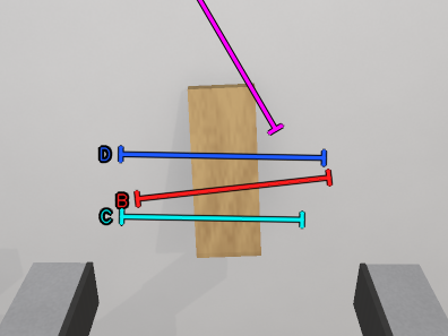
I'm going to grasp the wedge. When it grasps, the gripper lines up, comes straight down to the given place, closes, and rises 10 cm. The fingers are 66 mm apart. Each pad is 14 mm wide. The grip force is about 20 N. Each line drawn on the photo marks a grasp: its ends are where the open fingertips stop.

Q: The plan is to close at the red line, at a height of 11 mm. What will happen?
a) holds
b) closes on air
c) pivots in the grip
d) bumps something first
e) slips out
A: a
